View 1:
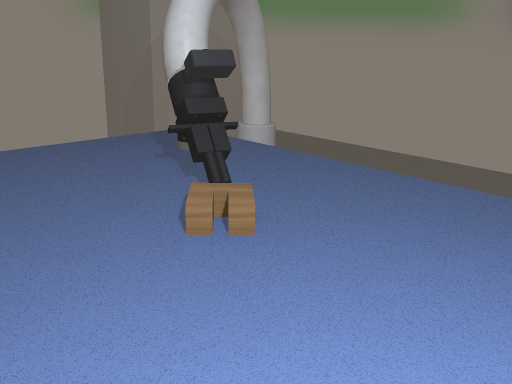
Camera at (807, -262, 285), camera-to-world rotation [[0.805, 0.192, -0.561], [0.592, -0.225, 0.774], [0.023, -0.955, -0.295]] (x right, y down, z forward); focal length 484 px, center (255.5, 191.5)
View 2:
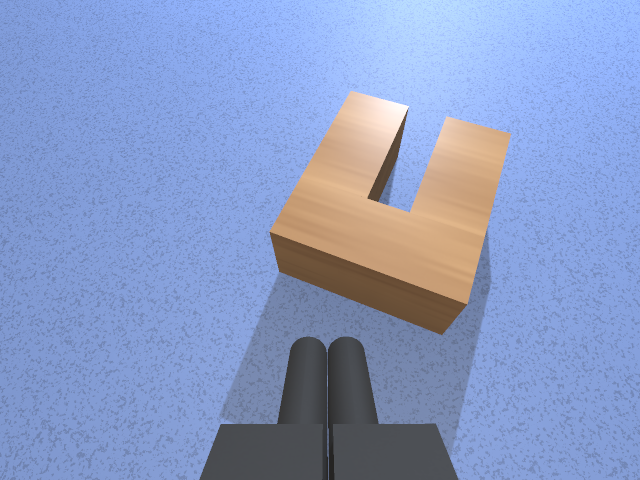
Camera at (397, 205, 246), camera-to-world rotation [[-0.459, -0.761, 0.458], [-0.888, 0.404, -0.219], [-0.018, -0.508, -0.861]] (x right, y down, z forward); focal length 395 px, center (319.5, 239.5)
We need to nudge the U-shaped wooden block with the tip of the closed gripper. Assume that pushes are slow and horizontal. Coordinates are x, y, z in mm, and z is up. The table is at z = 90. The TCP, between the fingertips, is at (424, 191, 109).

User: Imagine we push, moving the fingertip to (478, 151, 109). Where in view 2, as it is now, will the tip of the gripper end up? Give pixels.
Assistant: (351, 206)

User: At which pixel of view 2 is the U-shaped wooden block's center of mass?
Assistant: (391, 208)

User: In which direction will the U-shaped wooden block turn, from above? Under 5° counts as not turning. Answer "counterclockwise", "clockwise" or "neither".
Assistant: clockwise
